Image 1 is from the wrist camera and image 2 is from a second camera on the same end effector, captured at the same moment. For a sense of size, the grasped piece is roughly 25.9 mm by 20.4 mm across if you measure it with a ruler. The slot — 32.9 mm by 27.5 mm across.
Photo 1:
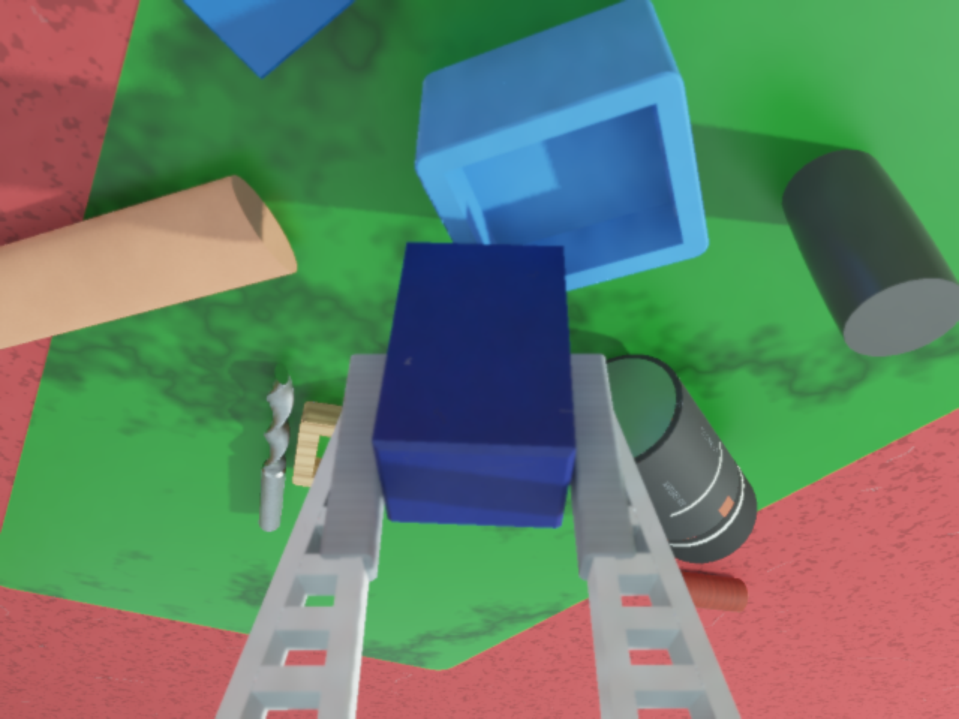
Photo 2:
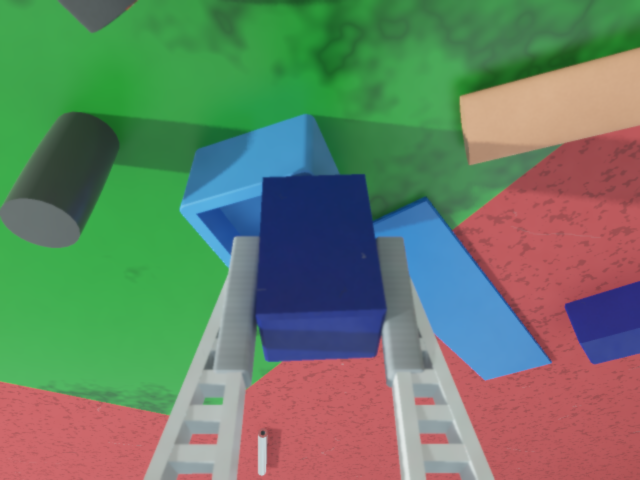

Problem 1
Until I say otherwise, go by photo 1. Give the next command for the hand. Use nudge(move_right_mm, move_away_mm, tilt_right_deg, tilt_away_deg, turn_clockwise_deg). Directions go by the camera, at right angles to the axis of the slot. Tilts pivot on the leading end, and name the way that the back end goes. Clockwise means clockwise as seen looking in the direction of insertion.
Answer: nudge(15.1, -13.0, 2, 1, -21)

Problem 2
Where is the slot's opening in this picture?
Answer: [569, 210]

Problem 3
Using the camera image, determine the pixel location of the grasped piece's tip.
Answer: [484, 286]

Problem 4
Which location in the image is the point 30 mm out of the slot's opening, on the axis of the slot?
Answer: [588, 347]

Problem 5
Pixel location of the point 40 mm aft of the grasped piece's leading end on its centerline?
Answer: [474, 482]

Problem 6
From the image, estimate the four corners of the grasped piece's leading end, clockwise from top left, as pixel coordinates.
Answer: [413, 242], [557, 246], [548, 325], [420, 321]

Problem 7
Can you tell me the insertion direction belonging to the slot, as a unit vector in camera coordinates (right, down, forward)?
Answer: [0.00, -0.76, 0.65]

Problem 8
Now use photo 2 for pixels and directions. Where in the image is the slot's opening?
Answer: [268, 230]

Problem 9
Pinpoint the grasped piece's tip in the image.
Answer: [314, 201]

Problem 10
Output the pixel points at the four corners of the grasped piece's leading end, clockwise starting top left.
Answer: [266, 177], [360, 174], [356, 222], [272, 225]

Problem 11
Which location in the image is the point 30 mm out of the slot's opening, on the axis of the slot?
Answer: [260, 317]

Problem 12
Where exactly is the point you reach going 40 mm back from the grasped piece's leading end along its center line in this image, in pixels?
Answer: [321, 333]

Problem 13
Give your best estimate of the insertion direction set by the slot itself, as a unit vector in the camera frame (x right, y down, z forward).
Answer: [0.00, -0.76, 0.65]

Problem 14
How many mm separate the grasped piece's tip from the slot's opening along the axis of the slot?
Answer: 3 mm

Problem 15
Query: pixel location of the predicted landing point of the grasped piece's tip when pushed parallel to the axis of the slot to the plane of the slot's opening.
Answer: [314, 194]

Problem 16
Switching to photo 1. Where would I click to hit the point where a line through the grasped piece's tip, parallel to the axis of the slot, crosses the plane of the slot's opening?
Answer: [484, 276]
